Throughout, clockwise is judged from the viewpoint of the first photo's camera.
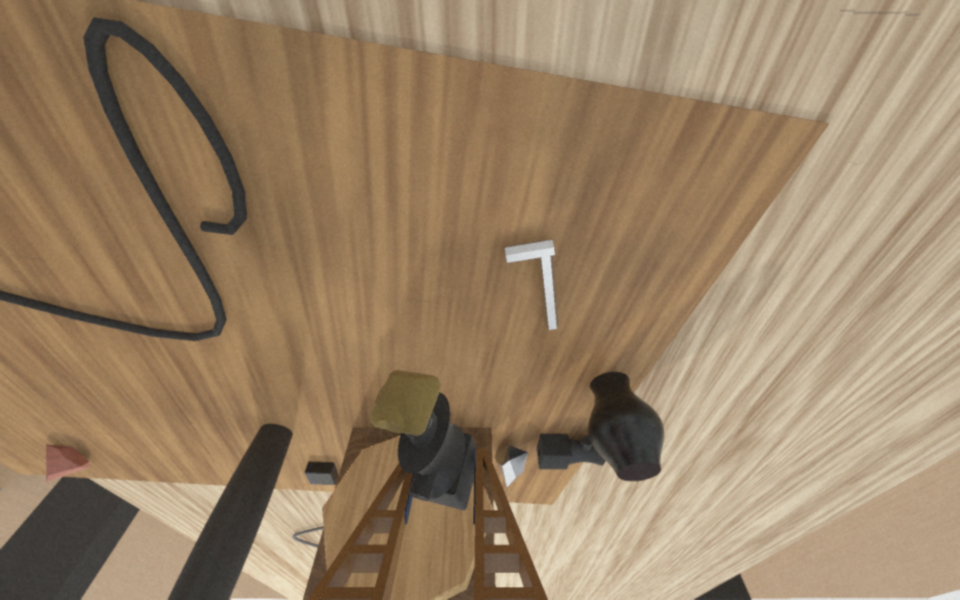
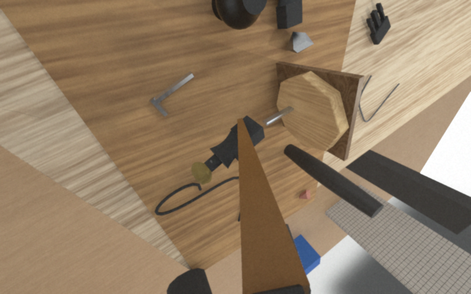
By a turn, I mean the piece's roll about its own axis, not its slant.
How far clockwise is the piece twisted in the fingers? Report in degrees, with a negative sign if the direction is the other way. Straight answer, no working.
15

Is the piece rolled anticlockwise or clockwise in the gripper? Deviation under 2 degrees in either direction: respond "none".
Clockwise
